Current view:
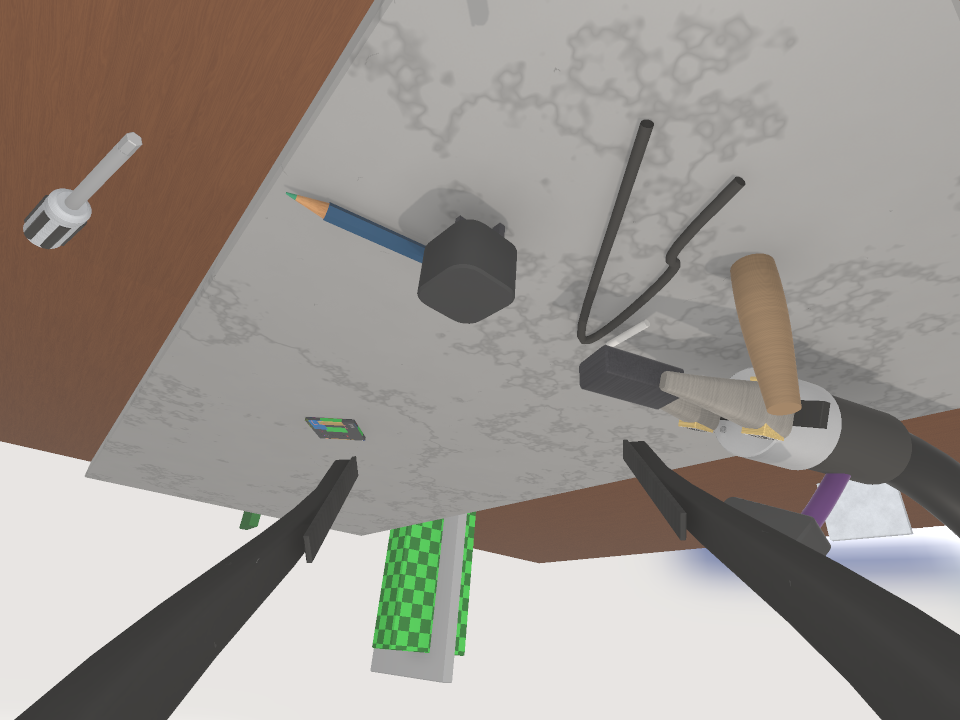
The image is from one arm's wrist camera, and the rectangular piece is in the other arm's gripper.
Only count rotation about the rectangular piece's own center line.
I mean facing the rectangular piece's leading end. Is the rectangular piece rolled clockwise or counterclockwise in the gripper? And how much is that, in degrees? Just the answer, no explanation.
counterclockwise, 24 deg

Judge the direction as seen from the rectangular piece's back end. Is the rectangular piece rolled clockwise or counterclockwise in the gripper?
clockwise

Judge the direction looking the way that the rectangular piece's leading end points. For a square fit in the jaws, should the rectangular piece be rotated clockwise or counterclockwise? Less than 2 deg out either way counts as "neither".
counterclockwise

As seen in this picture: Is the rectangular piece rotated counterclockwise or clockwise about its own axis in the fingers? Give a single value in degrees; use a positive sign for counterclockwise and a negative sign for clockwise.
24

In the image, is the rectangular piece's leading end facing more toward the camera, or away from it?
toward
